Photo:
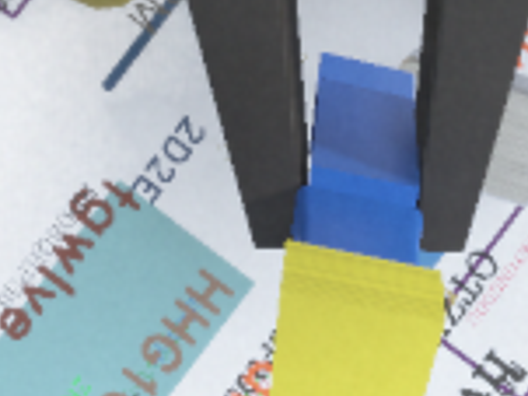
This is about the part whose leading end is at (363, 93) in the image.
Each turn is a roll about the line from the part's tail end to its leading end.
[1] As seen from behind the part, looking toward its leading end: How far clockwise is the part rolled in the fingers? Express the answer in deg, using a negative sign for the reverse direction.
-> 10
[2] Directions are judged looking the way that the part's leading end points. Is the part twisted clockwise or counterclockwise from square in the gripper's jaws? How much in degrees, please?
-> Clockwise, 10 degrees
